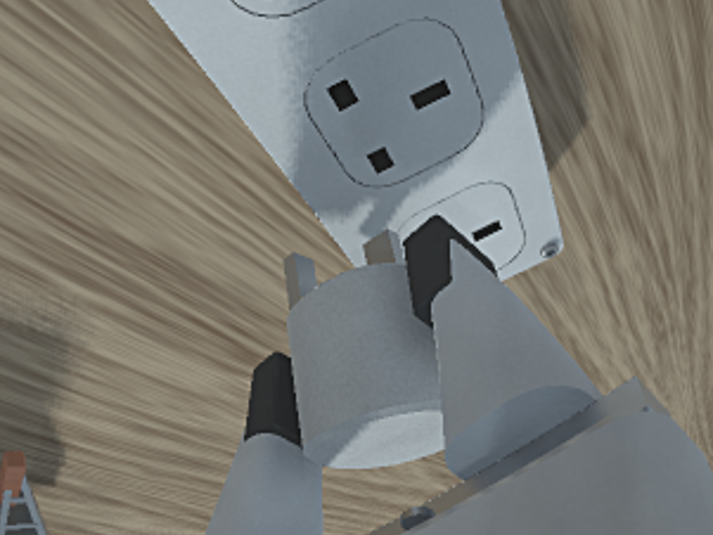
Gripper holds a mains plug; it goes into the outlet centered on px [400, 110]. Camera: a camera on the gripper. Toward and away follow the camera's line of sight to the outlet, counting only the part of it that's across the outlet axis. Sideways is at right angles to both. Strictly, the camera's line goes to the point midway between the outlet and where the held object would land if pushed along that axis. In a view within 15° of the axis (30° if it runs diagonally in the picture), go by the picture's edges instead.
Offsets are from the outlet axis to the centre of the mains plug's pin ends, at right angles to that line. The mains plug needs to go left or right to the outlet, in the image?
Right
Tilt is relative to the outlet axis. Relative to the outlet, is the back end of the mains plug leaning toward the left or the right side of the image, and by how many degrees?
Toward the left side, 8 degrees
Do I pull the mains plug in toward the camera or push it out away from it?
Pull it in toward the camera, 26.7 mm.
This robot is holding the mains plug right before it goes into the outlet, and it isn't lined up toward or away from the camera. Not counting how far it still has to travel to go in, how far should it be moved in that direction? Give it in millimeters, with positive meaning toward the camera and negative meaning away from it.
+26.7 mm
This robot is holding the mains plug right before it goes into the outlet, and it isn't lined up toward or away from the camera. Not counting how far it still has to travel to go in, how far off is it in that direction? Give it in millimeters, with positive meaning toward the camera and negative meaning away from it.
-26.7 mm
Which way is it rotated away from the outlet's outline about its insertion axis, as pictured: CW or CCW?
CCW
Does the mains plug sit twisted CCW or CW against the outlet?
It sits twisted 21° CCW.
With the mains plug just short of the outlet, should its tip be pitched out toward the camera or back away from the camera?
Back away from the camera
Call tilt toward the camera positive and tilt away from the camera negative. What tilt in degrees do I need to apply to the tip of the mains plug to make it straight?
-5°
